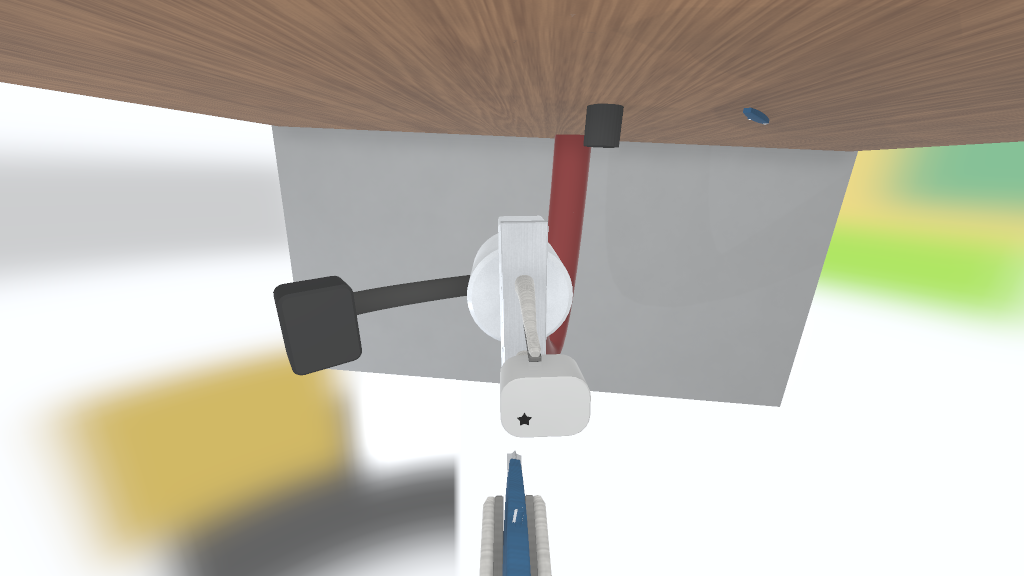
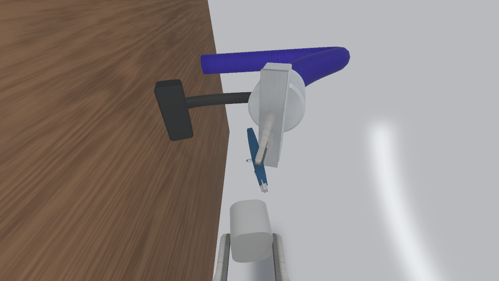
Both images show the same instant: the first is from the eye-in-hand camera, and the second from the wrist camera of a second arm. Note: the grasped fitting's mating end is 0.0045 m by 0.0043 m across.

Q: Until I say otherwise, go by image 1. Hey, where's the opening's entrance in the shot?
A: (524, 419)
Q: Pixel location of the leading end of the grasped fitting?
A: (513, 456)
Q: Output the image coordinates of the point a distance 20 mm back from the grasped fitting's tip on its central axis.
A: (514, 503)
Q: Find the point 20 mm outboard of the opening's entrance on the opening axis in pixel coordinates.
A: (528, 458)
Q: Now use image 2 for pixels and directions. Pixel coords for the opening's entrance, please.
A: (254, 207)
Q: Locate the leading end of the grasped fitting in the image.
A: (265, 191)
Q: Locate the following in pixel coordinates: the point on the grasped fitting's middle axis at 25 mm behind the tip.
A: (258, 164)
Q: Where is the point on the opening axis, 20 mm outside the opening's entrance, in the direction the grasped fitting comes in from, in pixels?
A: (251, 182)
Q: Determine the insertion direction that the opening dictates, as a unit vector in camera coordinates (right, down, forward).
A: [0.11, 0.56, -0.82]
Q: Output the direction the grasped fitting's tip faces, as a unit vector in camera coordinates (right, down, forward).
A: [0.14, 0.58, -0.81]
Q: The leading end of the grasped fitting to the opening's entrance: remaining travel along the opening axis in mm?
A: 8.4 mm
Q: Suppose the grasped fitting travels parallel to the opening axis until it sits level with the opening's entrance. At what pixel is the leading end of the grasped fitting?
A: (267, 202)
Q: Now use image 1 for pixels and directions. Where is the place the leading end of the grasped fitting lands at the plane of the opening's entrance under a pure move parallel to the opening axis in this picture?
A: (512, 440)
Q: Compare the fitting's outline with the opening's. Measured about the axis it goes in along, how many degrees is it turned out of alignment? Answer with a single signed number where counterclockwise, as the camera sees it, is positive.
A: -10 degrees
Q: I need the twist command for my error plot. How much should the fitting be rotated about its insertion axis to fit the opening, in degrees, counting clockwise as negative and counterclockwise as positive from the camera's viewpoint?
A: 10°
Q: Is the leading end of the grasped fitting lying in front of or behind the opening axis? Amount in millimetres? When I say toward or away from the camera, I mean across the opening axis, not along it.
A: 7.2 mm behind
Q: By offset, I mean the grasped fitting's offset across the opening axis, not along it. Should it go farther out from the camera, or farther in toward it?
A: Farther in toward the camera, 7.2 mm.
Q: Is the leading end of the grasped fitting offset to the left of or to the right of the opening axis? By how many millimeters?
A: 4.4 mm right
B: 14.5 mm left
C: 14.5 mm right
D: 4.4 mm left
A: D
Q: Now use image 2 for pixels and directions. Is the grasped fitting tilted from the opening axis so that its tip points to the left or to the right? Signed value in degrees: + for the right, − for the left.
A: 1
